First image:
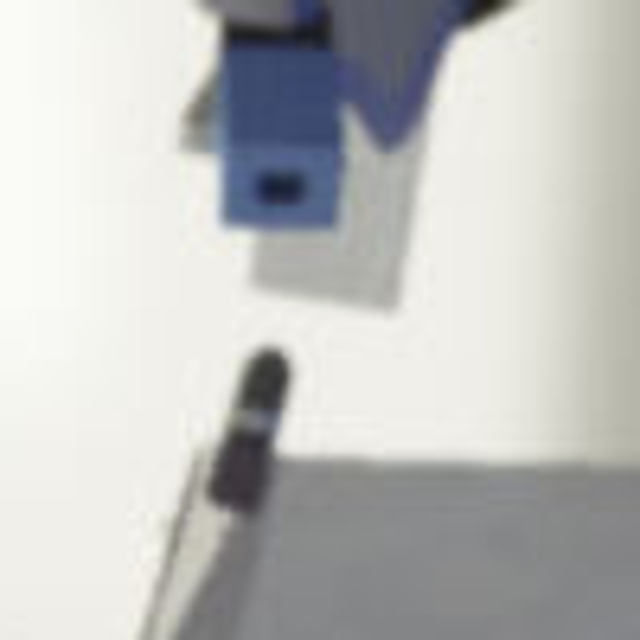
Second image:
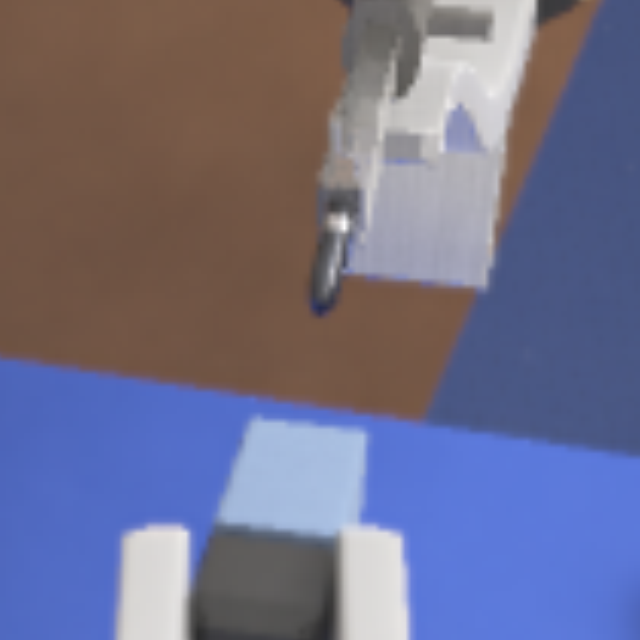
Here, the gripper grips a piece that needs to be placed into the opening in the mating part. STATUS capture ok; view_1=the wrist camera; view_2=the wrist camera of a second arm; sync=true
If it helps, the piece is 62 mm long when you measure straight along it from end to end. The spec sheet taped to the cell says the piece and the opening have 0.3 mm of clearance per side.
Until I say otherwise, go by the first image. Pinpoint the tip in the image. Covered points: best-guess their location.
[273, 350]
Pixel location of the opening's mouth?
[281, 188]
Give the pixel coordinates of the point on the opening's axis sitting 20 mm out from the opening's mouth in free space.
[291, 337]
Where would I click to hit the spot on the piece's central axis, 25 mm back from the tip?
[208, 584]
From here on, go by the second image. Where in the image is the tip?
[318, 308]
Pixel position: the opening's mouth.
[304, 481]
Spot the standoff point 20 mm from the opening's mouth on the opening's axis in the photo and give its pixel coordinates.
[339, 357]
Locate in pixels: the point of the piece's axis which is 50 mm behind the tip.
[391, 11]
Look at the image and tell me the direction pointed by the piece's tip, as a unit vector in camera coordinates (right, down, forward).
[-0.17, 0.74, -0.65]
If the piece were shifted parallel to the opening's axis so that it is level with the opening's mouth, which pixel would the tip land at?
[271, 456]
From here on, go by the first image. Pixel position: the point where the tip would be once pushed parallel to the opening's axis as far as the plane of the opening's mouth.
[262, 160]
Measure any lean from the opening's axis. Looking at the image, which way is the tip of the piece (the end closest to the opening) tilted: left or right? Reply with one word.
right
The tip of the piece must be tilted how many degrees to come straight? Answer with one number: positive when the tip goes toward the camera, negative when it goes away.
+1.6°
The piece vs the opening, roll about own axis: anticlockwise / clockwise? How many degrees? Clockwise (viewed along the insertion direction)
Can't tell exactly from this view: somewhere between 12.0 degrees clockwise and 20.0 degrees anticlockwise. A closer look or another angle would help.
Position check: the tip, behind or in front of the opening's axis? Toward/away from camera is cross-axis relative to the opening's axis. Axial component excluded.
In front
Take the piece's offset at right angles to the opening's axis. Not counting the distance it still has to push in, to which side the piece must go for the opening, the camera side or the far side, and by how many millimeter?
To the far side, 2.8 mm.
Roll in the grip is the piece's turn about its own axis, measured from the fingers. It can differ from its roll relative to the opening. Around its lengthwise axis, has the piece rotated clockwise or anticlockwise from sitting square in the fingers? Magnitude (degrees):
Hard to tell from this view: probably between 25.0 degrees clockwise and 6.0 degrees anticlockwise. A closer look or another angle would help.
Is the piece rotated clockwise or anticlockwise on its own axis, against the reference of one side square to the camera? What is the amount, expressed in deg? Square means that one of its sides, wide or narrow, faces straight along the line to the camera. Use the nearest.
Can't tell exactly from this view: probably between 19.0 degrees clockwise and 16.0 degrees anticlockwise. I'd look again from closer, or from another side.
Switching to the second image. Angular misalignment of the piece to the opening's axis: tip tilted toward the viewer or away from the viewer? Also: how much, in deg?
Away, 11.6 degrees
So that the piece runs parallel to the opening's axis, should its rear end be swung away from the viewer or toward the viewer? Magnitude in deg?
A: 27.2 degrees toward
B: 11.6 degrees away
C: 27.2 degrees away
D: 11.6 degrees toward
B
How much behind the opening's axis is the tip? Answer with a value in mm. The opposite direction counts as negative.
-1.2
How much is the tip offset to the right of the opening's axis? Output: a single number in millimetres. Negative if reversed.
-2.9
